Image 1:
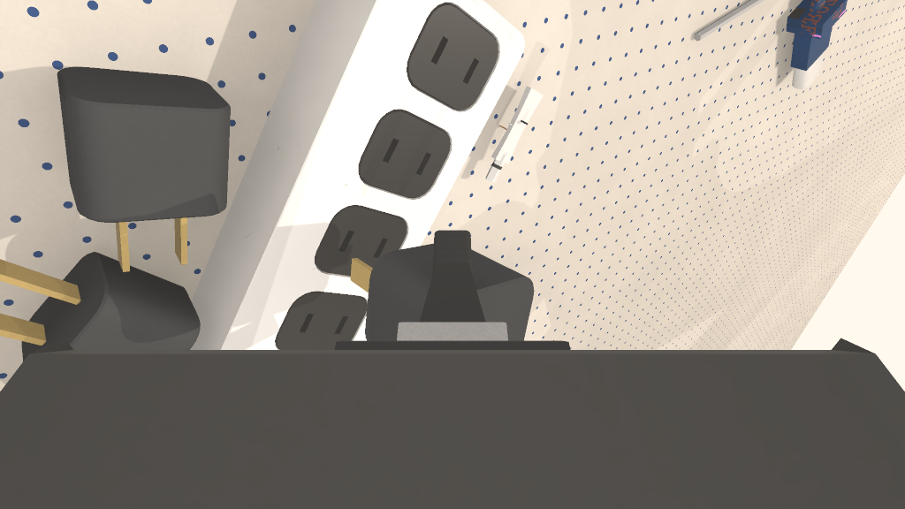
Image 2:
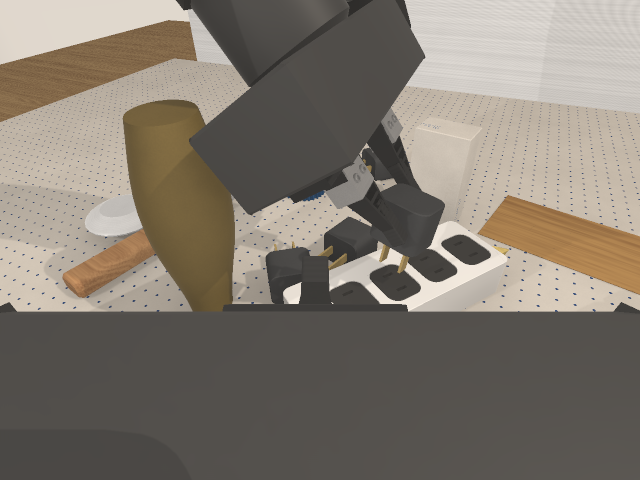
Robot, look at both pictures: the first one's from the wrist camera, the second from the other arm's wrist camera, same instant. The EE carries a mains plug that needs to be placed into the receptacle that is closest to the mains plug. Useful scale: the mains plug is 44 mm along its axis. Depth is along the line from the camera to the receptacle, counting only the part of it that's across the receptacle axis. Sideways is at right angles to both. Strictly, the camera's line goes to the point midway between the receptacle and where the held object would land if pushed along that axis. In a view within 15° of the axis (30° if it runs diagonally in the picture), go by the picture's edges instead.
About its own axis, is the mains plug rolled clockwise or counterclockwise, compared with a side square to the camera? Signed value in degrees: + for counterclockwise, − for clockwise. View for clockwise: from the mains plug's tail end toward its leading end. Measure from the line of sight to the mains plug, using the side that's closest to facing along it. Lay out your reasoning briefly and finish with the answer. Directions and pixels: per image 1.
Across its leading end, its midline runs from (371, 275) to (373, 254)
Square to the camera, that would run from (366, 274) to (378, 255)
So it's rolled about 36° counterclockwise
Answer: 36

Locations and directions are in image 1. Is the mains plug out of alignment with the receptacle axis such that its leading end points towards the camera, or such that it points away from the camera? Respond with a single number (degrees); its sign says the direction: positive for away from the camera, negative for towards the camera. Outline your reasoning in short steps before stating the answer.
If it were straight, the mains plug would be seen about 45° from end-on
It's seen about 42° from end-on
Its tail end leans 45 - 42 = 3° towards the camera, so its leading end points away from the camera
Answer: 3

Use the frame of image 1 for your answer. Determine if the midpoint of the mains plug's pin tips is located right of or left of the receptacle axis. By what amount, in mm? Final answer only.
left, 2.2 mm

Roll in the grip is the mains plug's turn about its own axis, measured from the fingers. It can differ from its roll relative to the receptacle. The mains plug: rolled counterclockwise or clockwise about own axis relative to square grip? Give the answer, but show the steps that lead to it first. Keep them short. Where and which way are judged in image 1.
Across its leading end, its midline runs from (371, 275) to (373, 254)
Square in the fingers, that would run from (374, 273) to (370, 255)
So it's rolled about 20° clockwise
Answer: clockwise

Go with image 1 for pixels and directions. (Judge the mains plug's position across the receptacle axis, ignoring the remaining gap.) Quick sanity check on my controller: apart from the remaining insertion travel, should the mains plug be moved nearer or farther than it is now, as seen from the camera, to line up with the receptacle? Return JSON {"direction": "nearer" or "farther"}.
{"direction": "farther"}

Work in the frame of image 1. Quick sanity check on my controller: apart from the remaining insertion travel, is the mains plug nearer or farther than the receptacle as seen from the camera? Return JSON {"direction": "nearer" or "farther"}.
{"direction": "nearer"}

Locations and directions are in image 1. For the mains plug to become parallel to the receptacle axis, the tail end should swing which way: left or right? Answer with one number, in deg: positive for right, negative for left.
-9

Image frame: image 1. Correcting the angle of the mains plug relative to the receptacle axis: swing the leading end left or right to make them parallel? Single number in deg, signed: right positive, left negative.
9

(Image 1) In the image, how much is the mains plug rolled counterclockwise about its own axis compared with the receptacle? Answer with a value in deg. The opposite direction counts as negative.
18

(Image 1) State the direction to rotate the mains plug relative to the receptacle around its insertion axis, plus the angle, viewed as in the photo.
clockwise, 18°
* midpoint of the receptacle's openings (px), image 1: (364, 244)
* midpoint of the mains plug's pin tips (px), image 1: (372, 264)
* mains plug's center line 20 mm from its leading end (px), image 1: (418, 293)
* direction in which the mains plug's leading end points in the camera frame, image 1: [-0.67, -0.35, 0.65]
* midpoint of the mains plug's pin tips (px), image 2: (391, 265)
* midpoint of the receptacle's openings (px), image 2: (394, 281)
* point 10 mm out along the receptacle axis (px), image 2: (396, 268)
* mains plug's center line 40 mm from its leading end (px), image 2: (410, 205)
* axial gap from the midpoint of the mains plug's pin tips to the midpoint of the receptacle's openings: 10.6 mm
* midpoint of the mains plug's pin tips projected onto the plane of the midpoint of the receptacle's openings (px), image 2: (390, 278)
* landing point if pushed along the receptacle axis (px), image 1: (354, 245)

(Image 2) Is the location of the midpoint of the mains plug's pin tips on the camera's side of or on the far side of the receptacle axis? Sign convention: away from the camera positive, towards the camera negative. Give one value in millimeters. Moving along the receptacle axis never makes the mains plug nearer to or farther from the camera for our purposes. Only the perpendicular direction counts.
1.7

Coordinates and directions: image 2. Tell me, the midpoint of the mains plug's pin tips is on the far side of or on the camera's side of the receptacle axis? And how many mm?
far side, 1.7 mm
